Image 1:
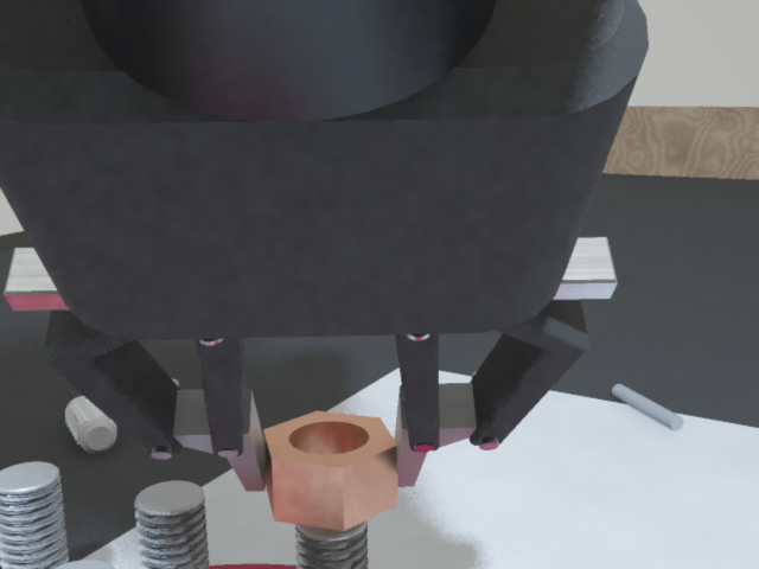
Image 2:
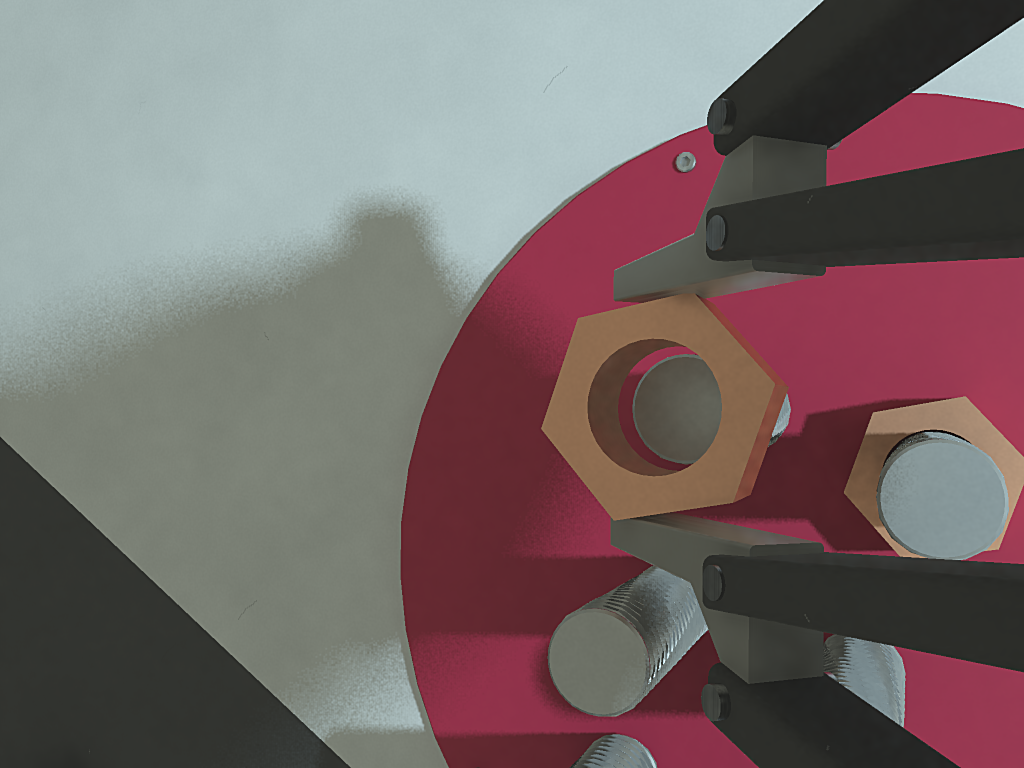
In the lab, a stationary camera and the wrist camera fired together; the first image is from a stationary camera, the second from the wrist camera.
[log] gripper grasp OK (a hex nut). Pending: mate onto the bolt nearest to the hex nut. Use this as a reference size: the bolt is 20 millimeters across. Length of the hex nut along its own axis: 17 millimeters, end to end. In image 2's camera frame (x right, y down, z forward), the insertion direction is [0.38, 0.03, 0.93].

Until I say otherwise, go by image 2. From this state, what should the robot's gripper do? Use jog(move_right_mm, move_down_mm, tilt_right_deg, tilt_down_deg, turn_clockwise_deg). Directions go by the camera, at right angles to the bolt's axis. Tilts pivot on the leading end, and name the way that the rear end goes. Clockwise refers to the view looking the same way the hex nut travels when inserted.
jog(-0.2, 0.0, 0, 0, 0)
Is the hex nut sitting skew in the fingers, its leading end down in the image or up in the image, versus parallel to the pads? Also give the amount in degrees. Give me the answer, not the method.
0°
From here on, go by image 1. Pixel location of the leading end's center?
[330, 496]
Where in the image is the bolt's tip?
[331, 518]
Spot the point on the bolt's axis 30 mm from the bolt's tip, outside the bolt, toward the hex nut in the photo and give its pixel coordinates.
[328, 413]
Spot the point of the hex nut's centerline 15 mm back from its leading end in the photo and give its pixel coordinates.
[329, 444]
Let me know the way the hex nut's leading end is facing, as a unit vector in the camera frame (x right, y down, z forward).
[0.01, 0.97, 0.24]
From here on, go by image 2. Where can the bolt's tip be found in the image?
[684, 408]
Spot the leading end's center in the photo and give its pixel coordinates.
[677, 408]
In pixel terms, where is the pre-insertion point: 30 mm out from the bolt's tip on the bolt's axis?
[640, 407]
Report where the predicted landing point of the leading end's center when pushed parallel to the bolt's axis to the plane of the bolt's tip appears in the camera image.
[686, 408]
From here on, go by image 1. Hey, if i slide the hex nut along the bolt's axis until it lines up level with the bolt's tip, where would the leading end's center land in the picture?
[331, 518]
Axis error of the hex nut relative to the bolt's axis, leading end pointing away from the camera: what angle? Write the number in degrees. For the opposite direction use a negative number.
0
